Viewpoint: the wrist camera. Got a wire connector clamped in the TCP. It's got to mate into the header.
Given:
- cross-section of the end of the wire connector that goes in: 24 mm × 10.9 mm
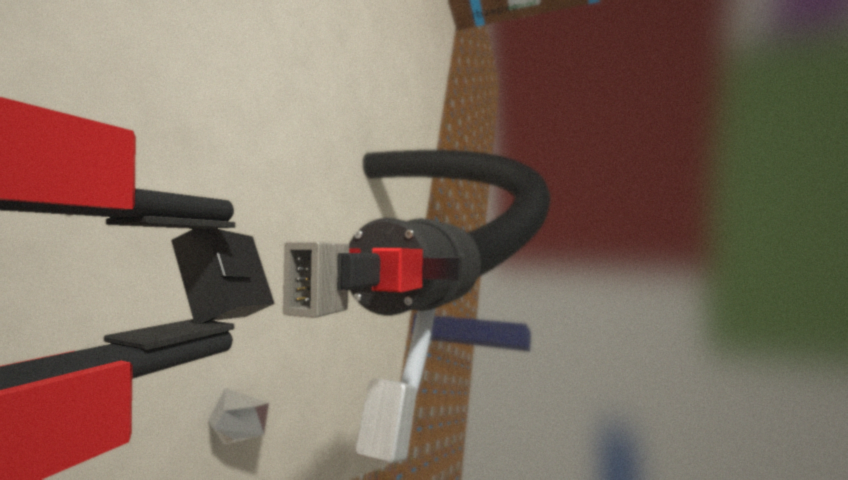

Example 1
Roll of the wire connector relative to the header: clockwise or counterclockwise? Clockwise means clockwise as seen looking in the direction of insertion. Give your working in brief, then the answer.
Across its leading end, its midline runs from [239, 242] to [261, 310]
Matched to the header, that would run from [253, 239] to [246, 313]
So it's rolled about 25° counterclockwise
Answer: Counterclockwise

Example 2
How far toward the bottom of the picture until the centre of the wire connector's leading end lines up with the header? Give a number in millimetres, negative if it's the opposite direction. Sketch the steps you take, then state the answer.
Leading end at [250, 276], header at [299, 279]
Gap along the axis ≈ 31.5 mm
Pushed straight in, it lands at [311, 271]
Its miss has a component of 6.2 px toward the top of the picture
Scale that way ≈ 2.45 px/mm
Offset = 6.2 / 2.45 = 2.5 mm
Answer: 2.5

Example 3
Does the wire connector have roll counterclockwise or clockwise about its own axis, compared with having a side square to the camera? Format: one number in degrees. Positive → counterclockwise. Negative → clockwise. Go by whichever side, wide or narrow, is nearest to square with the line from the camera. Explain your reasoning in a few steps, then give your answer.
Across its leading end, its midline runs from [239, 242] to [261, 310]
Square to the camera, that would run from [253, 239] to [246, 313]
So it's rolled about 26° counterclockwise
Answer: 26

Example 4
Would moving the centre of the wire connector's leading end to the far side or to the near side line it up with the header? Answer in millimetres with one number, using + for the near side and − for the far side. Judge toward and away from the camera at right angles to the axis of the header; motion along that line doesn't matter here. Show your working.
Leading end at [250, 276], header at [299, 279]
Gap along the axis ≈ 31.5 mm
Pushed straight in, it lands at [311, 271]
Its miss has a component of 12.4 px to the near side
Scale that way ≈ 2.0 px/mm
Offset = 12.4 / 2.0 = 6.2 mm
Answer: -6.2

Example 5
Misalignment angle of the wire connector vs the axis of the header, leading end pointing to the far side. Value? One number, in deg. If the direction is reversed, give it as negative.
11

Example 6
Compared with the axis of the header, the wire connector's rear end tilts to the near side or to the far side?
Near side

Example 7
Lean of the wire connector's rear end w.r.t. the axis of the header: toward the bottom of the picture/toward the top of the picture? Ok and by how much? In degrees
Up, 4°

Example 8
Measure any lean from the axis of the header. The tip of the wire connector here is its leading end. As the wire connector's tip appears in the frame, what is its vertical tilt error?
Tip tilted down

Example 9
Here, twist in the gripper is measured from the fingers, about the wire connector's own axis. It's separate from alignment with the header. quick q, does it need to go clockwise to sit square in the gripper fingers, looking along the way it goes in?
yes
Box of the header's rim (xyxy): [288, 249, 311, 309]
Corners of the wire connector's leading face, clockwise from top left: [225, 249], [253, 236], [275, 303], [246, 317]
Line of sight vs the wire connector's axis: 36°
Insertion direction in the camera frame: [0.36, 0.04, 0.93]
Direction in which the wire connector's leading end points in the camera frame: [0.19, 0.13, 0.97]
